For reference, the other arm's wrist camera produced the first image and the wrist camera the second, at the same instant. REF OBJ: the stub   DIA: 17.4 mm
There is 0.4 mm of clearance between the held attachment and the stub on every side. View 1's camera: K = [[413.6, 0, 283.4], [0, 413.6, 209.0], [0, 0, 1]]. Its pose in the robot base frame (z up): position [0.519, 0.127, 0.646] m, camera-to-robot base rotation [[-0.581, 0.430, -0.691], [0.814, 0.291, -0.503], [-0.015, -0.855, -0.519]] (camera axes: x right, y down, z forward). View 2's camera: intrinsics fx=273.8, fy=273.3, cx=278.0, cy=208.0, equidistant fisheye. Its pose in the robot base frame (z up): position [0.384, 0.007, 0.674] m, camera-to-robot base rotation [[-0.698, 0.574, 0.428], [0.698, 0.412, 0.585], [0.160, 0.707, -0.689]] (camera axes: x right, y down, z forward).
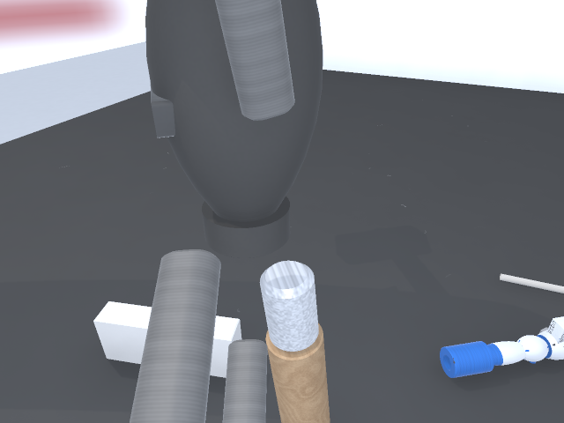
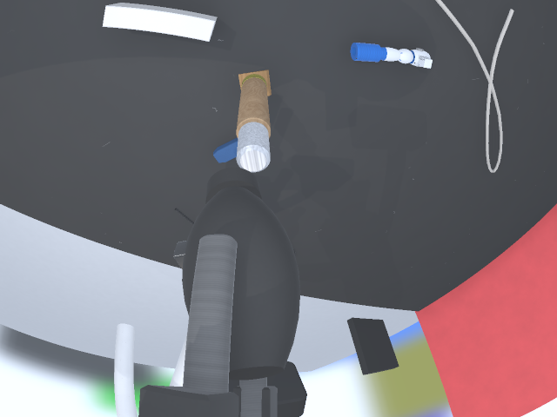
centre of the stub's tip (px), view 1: (286, 274)
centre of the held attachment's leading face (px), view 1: (247, 233)
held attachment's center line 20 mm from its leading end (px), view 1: (243, 169)
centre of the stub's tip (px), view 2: (253, 161)
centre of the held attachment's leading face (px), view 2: (232, 188)
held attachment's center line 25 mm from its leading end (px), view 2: (236, 229)
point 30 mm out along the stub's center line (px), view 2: (253, 203)
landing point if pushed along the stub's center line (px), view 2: (234, 164)
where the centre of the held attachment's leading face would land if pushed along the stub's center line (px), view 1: (256, 282)
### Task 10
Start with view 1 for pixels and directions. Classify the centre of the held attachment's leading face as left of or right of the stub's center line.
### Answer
left
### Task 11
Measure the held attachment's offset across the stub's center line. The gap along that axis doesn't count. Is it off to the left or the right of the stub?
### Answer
left
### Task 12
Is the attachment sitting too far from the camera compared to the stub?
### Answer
No
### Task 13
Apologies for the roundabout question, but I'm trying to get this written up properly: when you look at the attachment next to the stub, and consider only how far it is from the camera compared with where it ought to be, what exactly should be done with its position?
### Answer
Move it farther from the camera
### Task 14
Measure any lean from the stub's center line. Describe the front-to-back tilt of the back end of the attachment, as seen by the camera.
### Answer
Leaning away from the camera
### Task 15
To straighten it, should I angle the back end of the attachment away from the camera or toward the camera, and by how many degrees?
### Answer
Toward the camera, 2 degrees
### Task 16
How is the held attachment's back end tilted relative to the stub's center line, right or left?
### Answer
right
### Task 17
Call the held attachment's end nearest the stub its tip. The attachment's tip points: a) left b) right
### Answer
a
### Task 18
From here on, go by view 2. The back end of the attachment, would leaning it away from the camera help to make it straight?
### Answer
Yes
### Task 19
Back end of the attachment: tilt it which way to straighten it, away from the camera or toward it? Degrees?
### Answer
Away from the camera, 3°
